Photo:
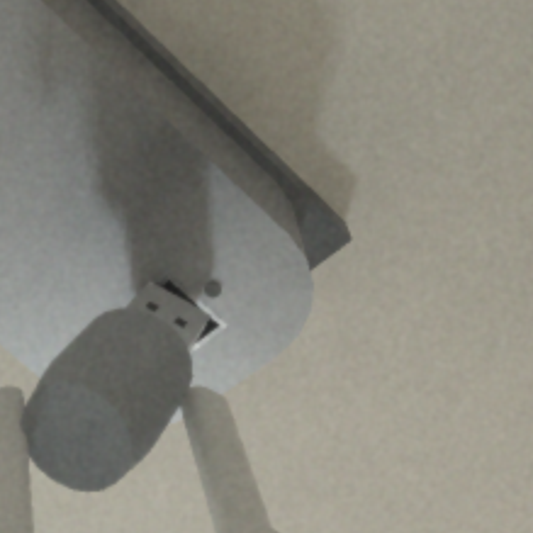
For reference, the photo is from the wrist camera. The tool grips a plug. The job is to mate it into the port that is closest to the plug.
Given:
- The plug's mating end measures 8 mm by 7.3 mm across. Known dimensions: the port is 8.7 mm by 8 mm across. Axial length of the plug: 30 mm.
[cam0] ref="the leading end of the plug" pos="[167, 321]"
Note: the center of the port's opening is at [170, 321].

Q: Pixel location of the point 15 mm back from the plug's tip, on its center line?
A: [126, 373]

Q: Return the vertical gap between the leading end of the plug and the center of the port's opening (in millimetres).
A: 2

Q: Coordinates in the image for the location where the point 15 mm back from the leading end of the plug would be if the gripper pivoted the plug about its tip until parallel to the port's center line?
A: [167, 397]

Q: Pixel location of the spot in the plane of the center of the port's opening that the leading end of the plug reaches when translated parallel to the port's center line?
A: [167, 312]

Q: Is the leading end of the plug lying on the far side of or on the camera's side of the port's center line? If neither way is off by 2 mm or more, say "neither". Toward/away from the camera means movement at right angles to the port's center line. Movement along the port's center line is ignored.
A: neither

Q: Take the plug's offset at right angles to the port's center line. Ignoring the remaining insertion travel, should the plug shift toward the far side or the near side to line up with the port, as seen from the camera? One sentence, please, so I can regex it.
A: It should shift toward the far side.

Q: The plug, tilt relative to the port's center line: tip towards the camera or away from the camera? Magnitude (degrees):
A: 9° away

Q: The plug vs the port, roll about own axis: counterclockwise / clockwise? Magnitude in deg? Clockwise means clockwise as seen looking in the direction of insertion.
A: 23° counterclockwise

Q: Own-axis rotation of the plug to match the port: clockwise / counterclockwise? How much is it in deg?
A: 23° clockwise

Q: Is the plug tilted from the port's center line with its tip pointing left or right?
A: Right

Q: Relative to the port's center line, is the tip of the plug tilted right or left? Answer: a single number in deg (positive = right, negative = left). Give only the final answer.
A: 16
